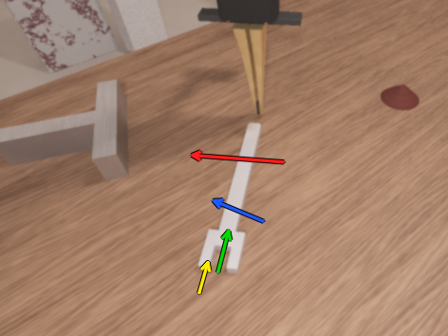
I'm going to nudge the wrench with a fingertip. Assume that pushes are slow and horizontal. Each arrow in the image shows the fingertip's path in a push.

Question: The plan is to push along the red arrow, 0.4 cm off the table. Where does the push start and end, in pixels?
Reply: From (283, 162) to (192, 155)

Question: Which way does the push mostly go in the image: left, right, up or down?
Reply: left

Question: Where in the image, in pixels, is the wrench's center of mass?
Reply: (238, 191)

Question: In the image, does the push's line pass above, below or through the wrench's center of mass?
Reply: Above it

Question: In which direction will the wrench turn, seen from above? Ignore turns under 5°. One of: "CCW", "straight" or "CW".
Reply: CCW
